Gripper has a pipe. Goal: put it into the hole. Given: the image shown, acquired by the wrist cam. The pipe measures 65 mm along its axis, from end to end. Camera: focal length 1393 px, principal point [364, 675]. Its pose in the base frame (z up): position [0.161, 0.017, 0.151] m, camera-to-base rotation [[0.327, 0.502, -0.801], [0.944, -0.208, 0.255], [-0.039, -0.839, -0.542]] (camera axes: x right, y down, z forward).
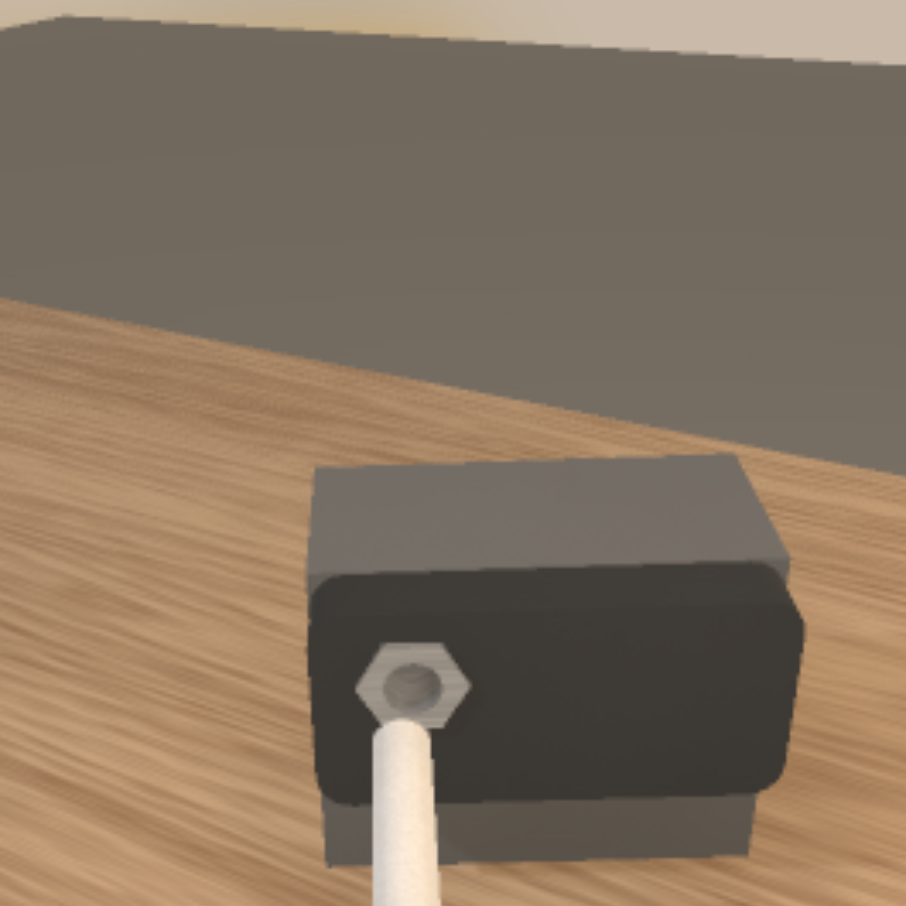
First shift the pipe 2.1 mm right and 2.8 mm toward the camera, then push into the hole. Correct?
Not yet. That move goes the wrong way. Move the pipe 2.1 mm right and 2.8 mm away from the camera. Then slide it straight in.

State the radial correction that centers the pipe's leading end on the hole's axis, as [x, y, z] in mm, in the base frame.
[0.7, 2.0, -2.8]

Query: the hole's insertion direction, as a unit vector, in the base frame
[-0.94, 0.33, 0.00]

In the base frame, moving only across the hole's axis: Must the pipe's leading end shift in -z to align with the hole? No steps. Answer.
Yes

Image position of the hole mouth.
[412, 689]

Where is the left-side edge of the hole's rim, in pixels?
[383, 690]

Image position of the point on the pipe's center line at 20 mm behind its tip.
[404, 829]

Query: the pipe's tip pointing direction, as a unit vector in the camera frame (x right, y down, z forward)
[0.00, -0.54, 0.84]

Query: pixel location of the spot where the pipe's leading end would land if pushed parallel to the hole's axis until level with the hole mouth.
[399, 674]

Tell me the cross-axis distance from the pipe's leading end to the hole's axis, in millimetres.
3.5

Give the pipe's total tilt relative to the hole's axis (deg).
0
